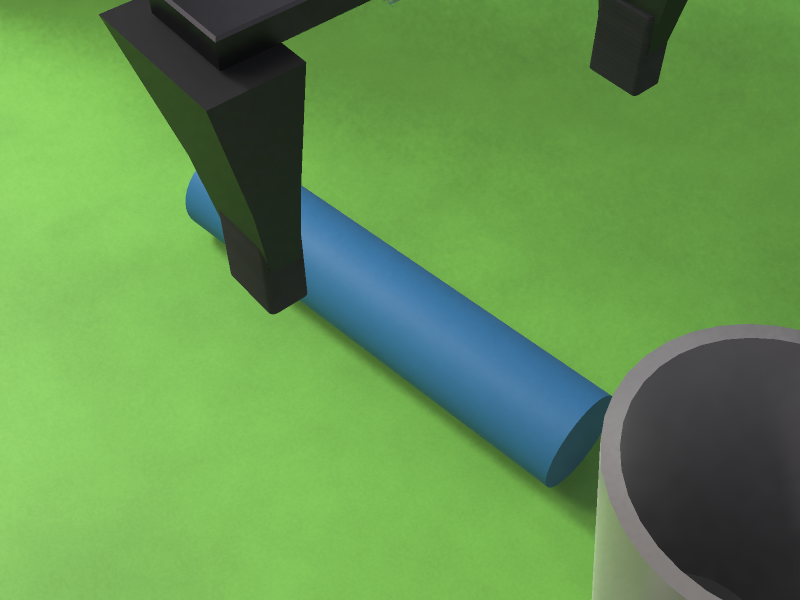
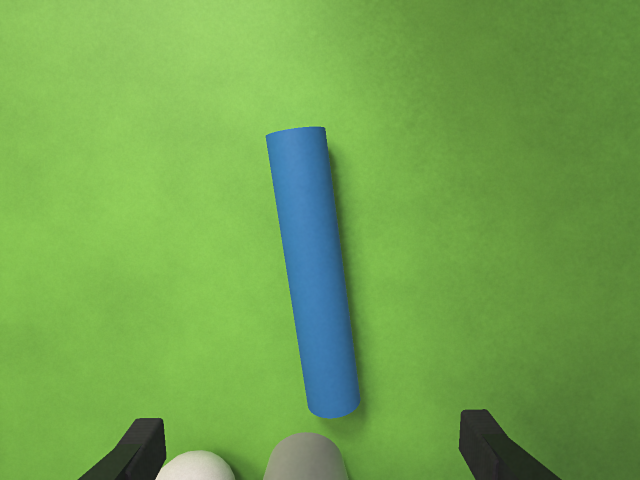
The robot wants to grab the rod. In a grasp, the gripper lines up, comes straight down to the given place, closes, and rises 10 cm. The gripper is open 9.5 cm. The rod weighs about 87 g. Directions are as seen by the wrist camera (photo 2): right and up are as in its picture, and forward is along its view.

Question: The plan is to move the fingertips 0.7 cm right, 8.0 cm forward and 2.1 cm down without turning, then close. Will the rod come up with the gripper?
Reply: Yes

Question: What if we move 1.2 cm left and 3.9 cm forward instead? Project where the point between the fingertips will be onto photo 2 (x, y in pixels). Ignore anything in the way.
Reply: (287, 385)

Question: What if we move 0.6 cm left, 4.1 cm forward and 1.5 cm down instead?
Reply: (301, 417)

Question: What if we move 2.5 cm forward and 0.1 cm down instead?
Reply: (315, 401)
